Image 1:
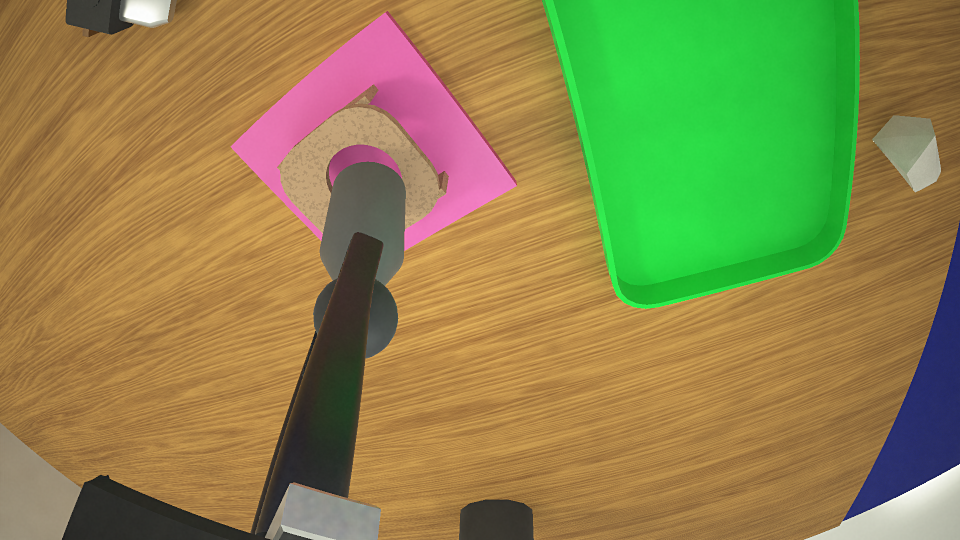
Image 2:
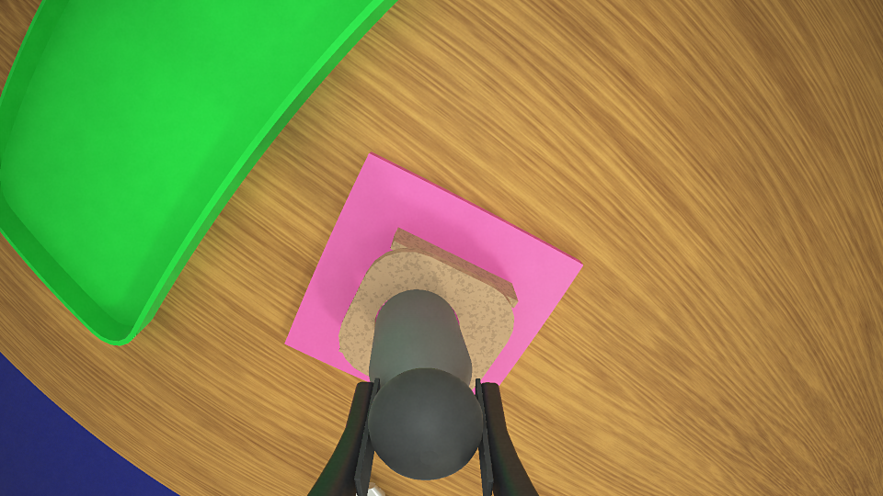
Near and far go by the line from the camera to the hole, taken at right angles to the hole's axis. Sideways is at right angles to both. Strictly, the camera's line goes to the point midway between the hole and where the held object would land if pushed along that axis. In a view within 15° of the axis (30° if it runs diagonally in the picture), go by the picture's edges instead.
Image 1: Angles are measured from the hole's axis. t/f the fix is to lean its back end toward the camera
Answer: true
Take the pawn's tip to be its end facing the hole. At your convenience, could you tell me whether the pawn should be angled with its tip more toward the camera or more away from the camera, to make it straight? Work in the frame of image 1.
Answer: Away
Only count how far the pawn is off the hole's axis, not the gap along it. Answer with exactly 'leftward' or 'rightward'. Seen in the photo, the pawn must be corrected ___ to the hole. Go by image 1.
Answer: leftward
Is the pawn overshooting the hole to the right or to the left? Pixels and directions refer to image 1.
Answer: right
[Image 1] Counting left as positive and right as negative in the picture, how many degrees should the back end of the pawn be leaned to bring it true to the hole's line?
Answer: 10°
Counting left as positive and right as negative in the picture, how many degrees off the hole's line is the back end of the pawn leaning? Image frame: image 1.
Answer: -10°
